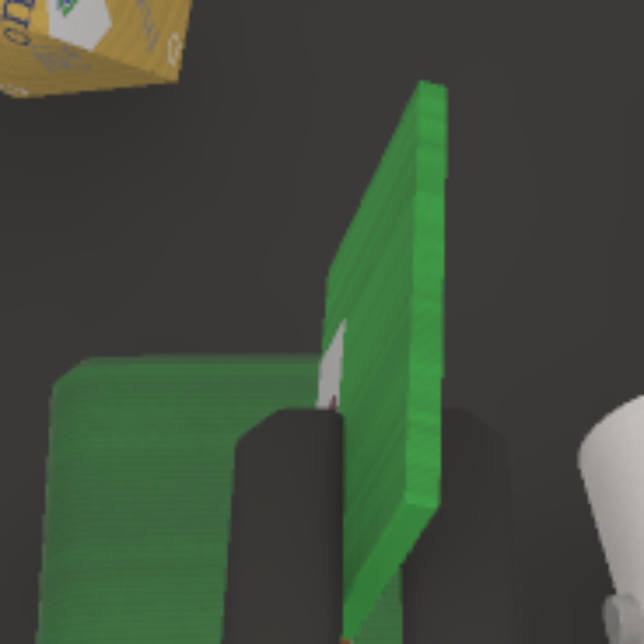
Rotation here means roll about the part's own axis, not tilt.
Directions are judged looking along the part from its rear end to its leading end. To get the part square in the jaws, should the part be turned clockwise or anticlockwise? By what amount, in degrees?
17° anticlockwise
